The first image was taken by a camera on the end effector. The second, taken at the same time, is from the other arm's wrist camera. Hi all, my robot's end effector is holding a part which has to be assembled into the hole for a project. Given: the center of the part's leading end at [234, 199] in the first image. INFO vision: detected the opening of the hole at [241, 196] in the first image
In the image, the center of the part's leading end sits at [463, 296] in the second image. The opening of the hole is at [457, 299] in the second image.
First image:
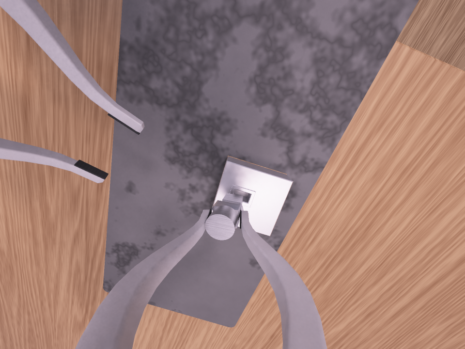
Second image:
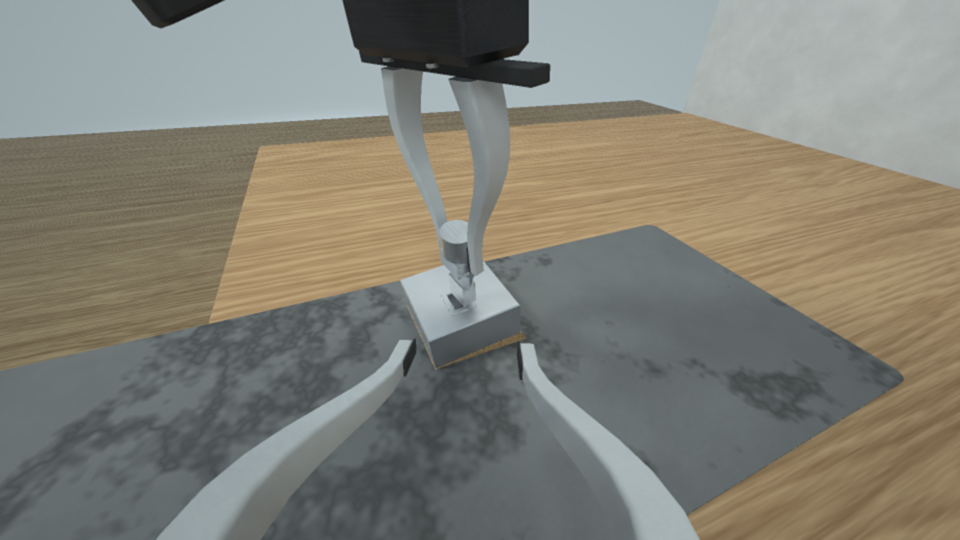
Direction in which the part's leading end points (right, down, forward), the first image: [0.18, -0.19, 0.96]
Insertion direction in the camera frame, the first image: [0.04, -0.26, 0.97]
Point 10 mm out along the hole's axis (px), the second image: [456, 288]
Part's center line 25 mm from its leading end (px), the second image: [460, 272]
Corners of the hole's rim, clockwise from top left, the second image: [446, 294], [459, 289], [469, 303], [455, 309]
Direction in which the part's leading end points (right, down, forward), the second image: [0.03, 0.68, 0.73]
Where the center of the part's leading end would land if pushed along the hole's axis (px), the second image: [464, 303]
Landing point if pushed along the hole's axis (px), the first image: [234, 196]
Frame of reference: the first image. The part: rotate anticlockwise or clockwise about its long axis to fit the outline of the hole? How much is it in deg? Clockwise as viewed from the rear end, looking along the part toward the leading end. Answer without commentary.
10 degrees clockwise
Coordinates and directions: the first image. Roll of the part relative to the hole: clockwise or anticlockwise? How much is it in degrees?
10 degrees anticlockwise
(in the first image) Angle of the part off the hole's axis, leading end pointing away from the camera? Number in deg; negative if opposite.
3
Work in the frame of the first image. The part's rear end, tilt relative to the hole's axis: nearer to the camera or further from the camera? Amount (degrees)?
3 degrees nearer
